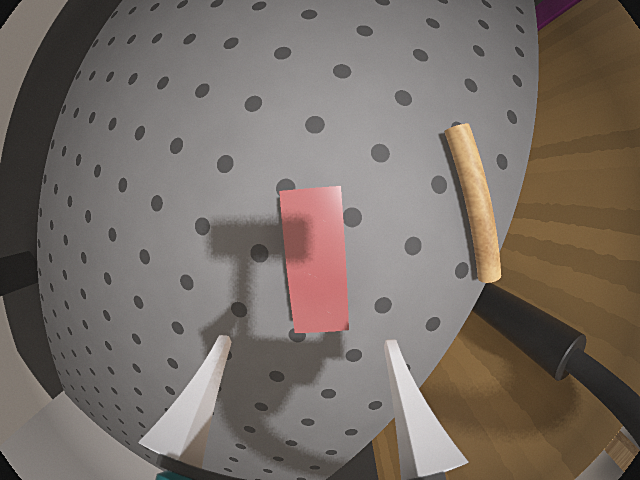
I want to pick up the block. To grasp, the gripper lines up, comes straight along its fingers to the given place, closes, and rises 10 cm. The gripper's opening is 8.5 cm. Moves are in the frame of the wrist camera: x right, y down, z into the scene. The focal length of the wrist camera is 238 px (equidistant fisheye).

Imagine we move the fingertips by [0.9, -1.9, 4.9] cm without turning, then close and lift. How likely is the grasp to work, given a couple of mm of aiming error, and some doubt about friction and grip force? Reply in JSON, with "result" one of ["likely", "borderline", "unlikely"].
{"result": "borderline"}

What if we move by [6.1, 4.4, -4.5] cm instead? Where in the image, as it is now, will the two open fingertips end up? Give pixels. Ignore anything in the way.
[343, 460] and [499, 426]

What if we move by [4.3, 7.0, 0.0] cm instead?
[308, 433] and [433, 422]

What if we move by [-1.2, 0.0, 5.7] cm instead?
[241, 309] and [350, 312]

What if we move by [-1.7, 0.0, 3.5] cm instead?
[224, 317] and [346, 323]
